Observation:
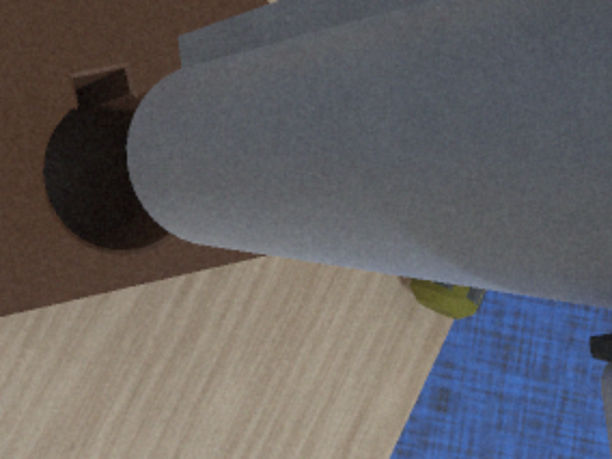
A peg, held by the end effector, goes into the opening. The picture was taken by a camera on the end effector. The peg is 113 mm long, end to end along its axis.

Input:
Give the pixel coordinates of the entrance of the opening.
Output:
[122, 170]
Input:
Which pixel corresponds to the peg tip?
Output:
[214, 153]
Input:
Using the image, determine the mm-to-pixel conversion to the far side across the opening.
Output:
4.6
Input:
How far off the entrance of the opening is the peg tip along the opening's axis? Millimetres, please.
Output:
Can't tell exactly from nearly end-on: roughly 51 to 75 mm. A side view would settle it.
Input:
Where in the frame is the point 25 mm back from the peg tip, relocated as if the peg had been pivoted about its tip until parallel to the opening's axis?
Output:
[276, 146]
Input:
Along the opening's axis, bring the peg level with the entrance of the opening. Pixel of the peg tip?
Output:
[125, 164]
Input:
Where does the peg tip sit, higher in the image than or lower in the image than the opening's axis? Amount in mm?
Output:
1 mm higher
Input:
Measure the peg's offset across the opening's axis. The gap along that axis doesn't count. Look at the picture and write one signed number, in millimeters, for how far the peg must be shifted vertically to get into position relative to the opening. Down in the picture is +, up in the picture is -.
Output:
+1 mm
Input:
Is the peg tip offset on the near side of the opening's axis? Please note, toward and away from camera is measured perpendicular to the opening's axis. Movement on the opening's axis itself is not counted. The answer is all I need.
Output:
No
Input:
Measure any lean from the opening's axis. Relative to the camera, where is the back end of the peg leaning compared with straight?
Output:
Away from the camera
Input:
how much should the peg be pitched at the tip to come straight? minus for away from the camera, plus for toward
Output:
-3°
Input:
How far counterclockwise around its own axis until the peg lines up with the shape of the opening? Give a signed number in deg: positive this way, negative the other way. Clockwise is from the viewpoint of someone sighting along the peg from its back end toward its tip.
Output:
6
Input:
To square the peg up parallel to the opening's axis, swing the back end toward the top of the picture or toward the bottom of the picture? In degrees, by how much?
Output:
1° up
